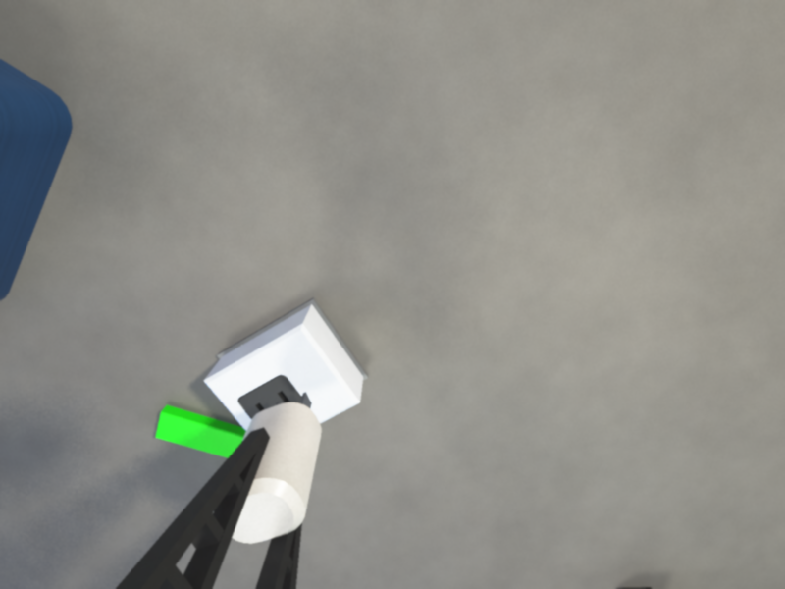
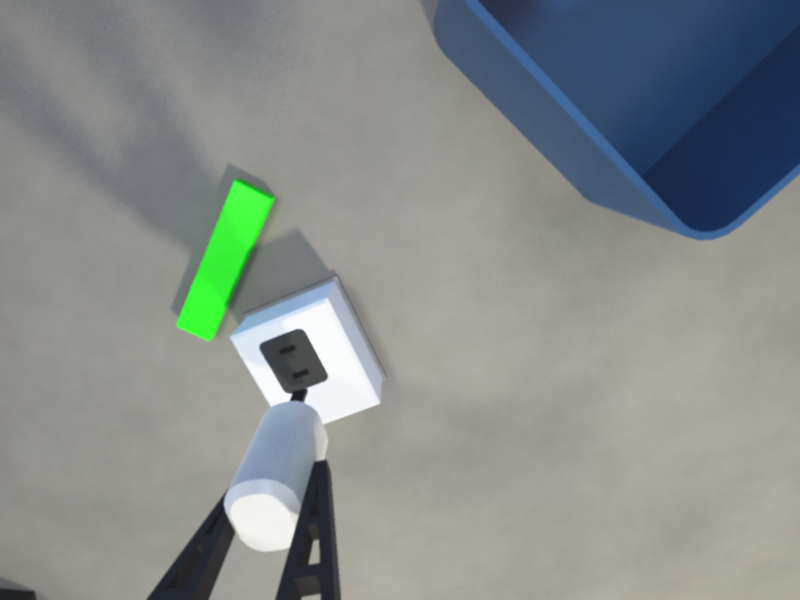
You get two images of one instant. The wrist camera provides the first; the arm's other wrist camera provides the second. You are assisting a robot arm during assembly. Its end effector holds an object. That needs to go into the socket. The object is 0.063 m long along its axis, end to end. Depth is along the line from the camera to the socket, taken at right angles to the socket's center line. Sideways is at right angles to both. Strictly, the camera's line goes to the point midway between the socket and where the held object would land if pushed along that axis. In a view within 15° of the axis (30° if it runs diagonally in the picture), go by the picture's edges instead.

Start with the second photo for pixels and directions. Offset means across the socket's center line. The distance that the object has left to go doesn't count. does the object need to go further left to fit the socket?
yes
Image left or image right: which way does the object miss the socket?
Image right
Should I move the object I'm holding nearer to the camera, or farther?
I should move it nearer.
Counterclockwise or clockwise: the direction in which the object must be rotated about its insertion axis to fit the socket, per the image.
counterclockwise
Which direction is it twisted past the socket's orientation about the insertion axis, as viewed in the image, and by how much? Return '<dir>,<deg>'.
clockwise,10
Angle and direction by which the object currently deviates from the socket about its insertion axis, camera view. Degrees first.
10° clockwise
